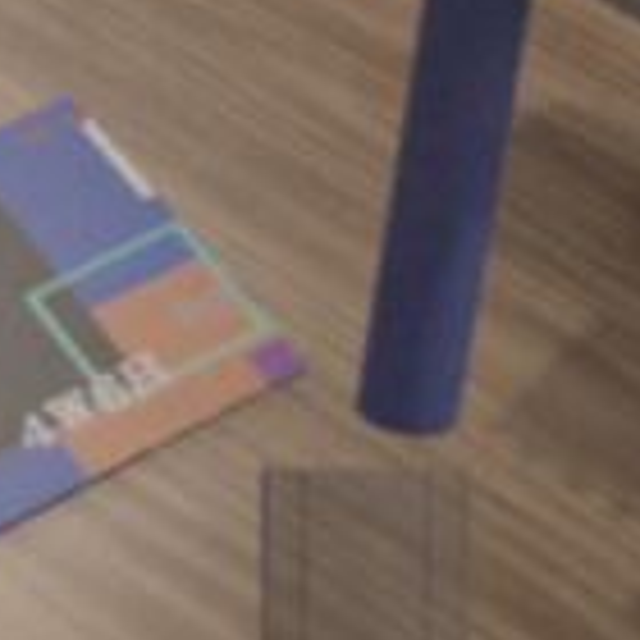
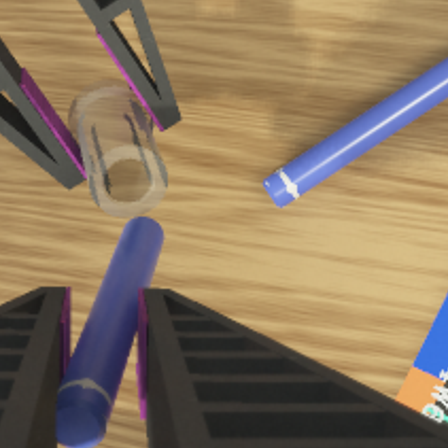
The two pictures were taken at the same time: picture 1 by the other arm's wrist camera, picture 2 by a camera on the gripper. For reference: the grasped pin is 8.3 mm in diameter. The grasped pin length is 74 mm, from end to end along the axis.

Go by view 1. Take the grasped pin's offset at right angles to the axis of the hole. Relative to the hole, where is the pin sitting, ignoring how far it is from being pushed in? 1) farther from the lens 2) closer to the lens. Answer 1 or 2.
1
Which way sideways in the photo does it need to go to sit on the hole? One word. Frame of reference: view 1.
left
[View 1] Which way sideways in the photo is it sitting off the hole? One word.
right
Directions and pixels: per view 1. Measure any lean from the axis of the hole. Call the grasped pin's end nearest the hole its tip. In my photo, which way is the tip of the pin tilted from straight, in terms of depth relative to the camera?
Away from the camera
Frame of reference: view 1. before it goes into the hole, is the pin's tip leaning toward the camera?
no
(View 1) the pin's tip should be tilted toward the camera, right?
yes
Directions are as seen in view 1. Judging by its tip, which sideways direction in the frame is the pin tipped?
Left
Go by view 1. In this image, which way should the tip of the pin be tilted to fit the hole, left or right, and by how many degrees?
Right, 9 degrees
